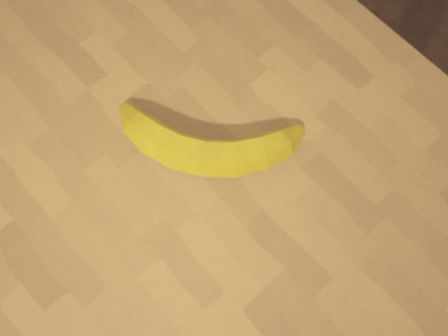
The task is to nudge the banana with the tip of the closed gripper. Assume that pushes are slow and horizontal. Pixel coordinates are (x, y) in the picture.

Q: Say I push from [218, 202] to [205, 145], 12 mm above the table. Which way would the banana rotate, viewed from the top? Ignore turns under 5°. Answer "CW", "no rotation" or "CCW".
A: no rotation
